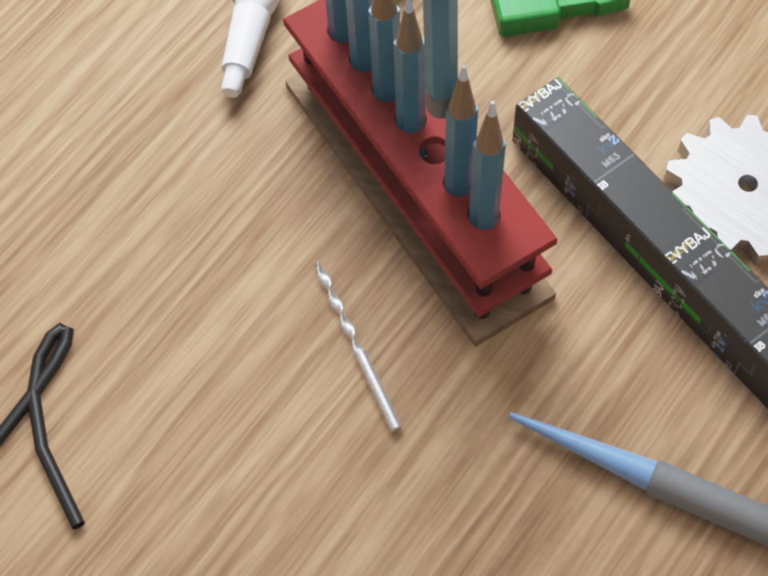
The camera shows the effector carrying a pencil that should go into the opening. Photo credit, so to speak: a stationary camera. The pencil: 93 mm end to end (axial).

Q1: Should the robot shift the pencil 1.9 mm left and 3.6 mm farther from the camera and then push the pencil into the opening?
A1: Yes. It's already straight, so go ahead.
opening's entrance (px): (434, 150)
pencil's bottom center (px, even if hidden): (442, 107)
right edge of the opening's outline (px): (450, 150)
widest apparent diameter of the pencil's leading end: 24 px
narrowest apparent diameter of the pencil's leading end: 20 px
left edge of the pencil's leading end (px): (429, 107)
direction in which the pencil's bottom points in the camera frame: [0.05, 0.47, 0.88]
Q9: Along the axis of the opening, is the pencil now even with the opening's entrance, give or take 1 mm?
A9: no
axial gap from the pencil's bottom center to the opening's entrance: 28.2 mm
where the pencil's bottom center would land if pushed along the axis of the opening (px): (441, 160)
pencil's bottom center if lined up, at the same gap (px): (435, 96)
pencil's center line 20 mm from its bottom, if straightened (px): (442, 65)
